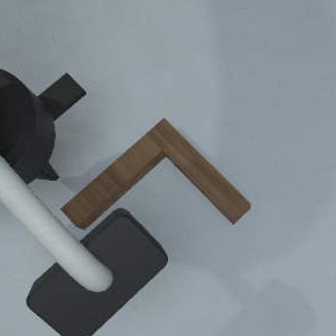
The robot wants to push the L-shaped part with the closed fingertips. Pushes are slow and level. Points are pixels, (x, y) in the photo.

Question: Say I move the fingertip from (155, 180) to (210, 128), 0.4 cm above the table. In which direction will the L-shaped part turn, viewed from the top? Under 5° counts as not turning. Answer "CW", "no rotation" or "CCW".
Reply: no rotation
